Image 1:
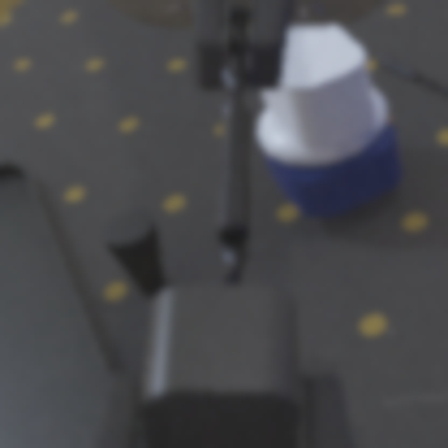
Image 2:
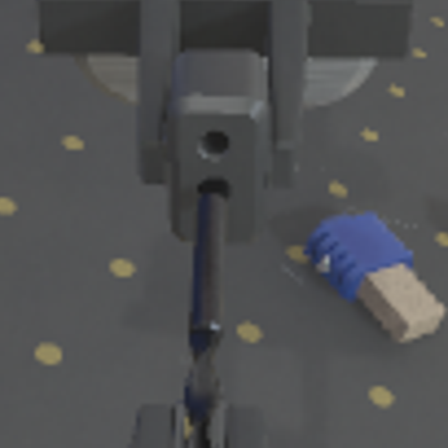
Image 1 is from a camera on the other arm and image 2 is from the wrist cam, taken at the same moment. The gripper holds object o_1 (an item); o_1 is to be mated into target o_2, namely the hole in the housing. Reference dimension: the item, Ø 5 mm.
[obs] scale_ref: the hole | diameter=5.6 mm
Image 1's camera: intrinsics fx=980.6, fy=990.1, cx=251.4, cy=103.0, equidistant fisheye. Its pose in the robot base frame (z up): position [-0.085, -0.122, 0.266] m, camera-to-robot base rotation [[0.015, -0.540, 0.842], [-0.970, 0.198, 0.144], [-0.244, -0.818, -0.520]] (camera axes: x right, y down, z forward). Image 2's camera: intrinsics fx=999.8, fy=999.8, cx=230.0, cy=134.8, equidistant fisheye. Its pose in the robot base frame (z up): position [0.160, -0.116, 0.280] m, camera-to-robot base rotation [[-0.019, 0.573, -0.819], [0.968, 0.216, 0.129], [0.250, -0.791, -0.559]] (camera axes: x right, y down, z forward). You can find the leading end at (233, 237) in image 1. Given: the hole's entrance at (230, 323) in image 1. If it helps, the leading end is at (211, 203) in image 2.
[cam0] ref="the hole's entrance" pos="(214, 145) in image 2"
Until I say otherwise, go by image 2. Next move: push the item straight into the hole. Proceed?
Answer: Yes. It's lined up and straight, so push it straight in.
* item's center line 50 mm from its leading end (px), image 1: (239, 60)
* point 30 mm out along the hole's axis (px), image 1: (235, 184)
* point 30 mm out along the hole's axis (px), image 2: (209, 250)
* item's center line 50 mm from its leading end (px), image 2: (201, 432)
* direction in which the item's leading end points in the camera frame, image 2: [0.01, -0.56, 0.83]
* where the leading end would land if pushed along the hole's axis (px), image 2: (214, 145)
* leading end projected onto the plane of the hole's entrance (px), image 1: (229, 323)
